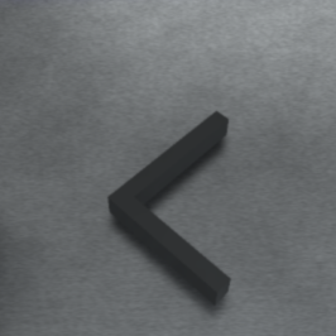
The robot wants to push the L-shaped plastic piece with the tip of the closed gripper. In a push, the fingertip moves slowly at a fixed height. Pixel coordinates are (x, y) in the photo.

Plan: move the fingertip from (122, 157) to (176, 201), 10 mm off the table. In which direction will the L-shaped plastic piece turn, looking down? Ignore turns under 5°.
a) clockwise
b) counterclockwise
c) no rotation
c
